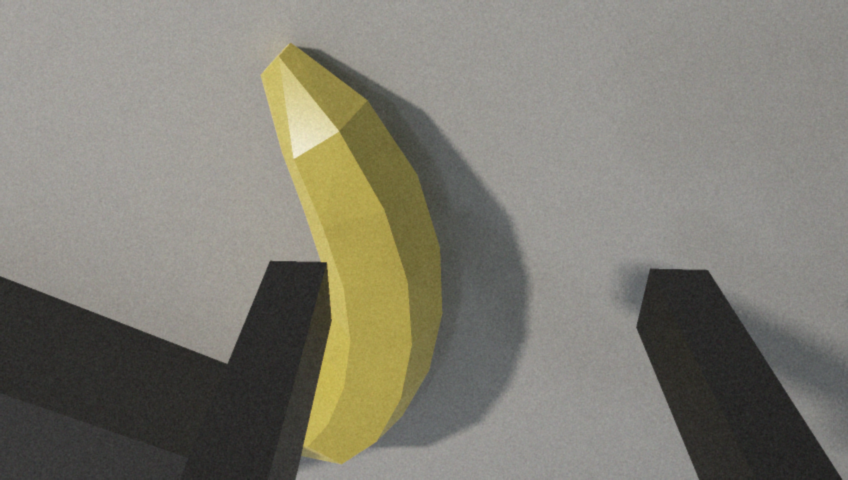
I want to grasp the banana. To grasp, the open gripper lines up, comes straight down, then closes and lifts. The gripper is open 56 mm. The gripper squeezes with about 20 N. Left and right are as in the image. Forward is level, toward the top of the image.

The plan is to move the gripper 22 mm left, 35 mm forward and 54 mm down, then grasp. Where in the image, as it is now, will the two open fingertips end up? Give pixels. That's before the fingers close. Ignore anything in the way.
(257, 19) and (506, 23)

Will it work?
No.

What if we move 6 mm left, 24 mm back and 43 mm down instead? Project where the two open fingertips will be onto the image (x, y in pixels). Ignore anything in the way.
(339, 266) and (557, 271)

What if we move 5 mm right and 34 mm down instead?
(374, 200) and (622, 205)

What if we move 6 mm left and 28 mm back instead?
(309, 400) and (585, 406)

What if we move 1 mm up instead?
(329, 293) and (643, 300)

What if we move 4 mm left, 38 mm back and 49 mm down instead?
(351, 298) and (554, 303)
